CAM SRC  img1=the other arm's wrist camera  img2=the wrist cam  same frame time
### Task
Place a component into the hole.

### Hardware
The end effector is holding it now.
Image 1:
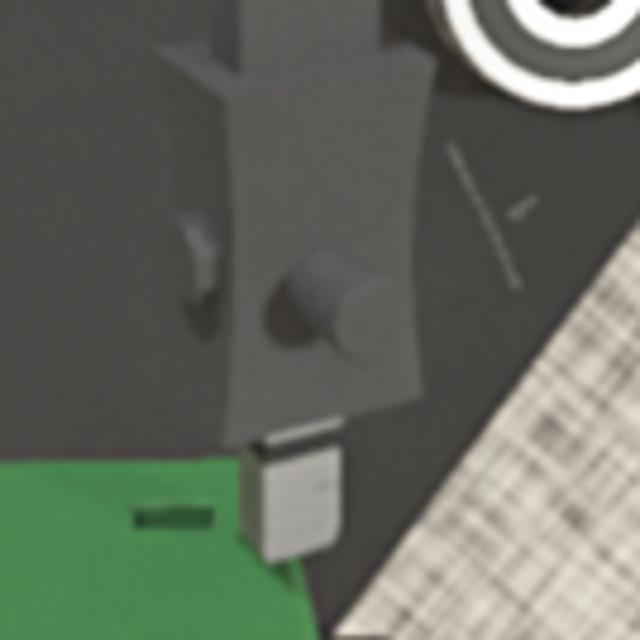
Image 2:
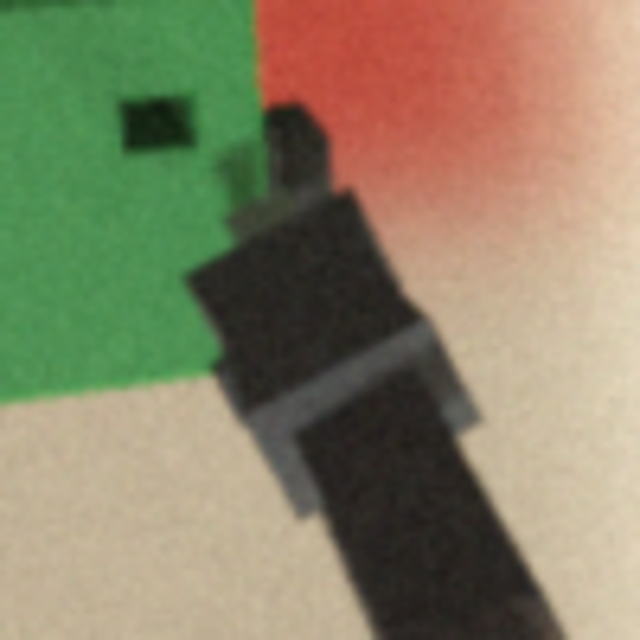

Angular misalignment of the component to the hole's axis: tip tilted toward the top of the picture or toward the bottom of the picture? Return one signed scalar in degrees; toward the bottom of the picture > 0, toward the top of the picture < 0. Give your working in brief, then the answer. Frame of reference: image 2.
Tip at [260, 217]
50 mm back along its center line: [429, 546]
If it were straight, that would be at [435, 423]
The difference has a component of 125.5 px toward the bottom of the picture
At about 15.73 px/mm, that's 125.5 / 15.73 = 8.0 mm
Its back end leans asin(8.0 / 50) = 9° that way, so its tip points toward the top of the picture
=> -9
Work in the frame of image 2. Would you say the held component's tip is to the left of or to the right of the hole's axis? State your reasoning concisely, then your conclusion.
Tip at [260, 217], hole at [159, 123]
Gap along the axis ≈ 1.4 mm
Pushed straight in, it lands at [256, 212]
Its miss has a component of 94.7 px to the right
Scale that way ≈ 13.13 px/mm
Offset = 94.7 / 13.13 = 7.2 mm
=> right
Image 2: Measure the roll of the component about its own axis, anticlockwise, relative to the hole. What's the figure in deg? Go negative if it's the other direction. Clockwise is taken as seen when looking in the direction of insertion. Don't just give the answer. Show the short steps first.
Across its tip, its midline runs from [234, 231] to [287, 203]
Matched to the hole, that would run from [231, 220] to [289, 213]
So it's rolled about 24° anticlockwise
=> 24
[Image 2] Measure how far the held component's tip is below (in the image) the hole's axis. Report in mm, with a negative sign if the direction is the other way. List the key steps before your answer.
Tip at [260, 217], hole at [159, 123]
Gap along the axis ≈ 1.4 mm
Pushed straight in, it lands at [256, 212]
Its miss has a component of 97.1 px toward the bottom of the picture
Scale that way ≈ 12.8 px/mm
Offset = 97.1 / 12.8 = 7.6 mm
=> 7.6
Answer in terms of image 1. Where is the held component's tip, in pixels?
[287, 541]
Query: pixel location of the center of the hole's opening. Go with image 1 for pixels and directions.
[175, 514]
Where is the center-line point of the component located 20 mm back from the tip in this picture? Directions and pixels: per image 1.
[291, 262]
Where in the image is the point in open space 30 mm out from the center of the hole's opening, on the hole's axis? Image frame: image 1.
[174, 85]
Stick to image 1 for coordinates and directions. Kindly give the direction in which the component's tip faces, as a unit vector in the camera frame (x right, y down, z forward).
[0.02, 0.93, 0.37]
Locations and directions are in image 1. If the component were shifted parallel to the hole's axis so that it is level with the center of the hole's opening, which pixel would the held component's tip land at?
[287, 562]
